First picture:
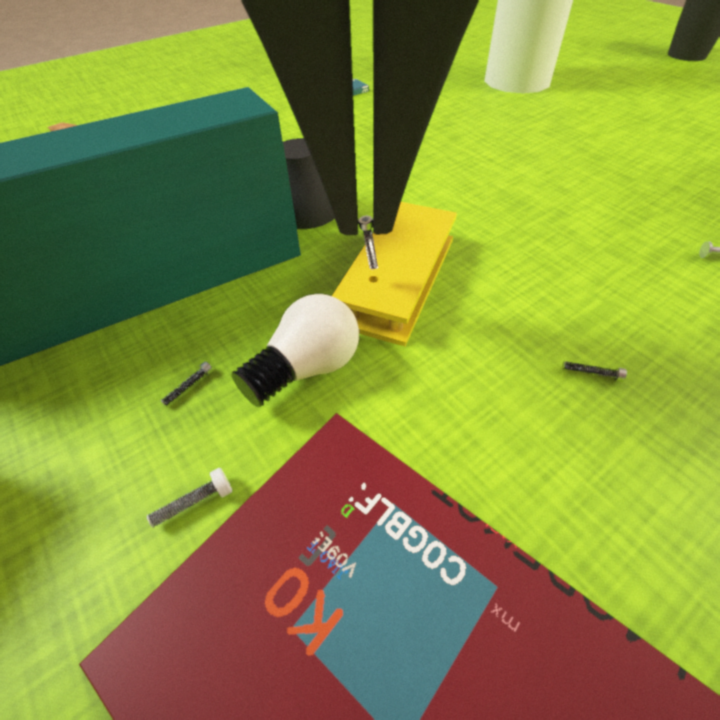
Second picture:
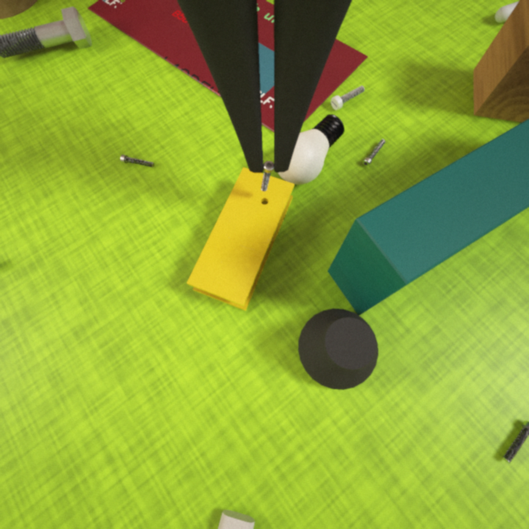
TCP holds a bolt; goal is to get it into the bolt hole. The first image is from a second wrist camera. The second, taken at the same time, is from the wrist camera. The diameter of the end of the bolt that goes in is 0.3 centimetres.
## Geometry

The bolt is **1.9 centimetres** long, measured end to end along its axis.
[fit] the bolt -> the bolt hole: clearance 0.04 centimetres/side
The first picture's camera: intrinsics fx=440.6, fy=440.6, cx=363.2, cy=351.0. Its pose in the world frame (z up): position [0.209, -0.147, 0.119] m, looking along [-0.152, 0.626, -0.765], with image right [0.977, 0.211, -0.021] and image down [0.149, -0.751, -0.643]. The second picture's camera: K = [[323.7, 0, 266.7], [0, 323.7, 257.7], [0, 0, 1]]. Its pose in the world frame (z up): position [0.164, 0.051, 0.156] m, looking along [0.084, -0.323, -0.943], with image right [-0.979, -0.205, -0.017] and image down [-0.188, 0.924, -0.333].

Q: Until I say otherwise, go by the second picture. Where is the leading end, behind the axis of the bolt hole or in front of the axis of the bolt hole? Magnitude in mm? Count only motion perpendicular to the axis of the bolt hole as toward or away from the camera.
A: behind, 2.5 mm
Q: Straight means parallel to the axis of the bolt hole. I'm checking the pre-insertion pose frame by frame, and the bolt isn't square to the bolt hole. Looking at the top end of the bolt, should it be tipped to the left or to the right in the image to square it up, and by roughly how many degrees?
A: To the left, about 8°
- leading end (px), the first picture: [373, 267]
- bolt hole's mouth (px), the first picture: [373, 279]
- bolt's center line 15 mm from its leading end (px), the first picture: [367, 230]
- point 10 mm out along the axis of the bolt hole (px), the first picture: [373, 256]
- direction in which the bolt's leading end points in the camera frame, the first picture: [0.16, 0.64, 0.75]
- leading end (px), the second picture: [264, 188]
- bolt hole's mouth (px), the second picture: [264, 201]
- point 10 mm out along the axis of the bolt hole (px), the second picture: [264, 190]
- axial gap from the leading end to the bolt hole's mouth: 7.5 mm
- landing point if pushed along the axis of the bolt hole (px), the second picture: [264, 196]
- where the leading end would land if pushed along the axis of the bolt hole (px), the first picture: [373, 283]
